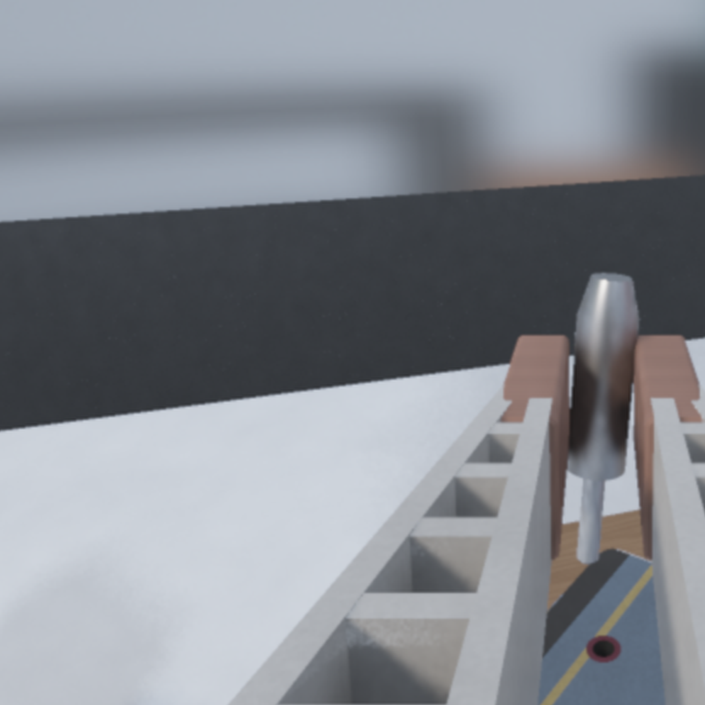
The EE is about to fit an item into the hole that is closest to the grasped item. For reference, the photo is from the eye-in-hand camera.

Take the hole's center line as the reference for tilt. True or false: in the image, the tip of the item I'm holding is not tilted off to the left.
False

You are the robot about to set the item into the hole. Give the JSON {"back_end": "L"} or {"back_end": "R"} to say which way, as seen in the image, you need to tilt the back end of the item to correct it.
{"back_end": "L"}

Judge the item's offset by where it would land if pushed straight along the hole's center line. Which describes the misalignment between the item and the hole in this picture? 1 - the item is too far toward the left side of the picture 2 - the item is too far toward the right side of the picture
1

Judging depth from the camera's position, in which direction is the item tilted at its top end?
Away from the camera's position

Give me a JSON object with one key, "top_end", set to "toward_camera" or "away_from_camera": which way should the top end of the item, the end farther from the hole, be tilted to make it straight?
{"top_end": "toward_camera"}
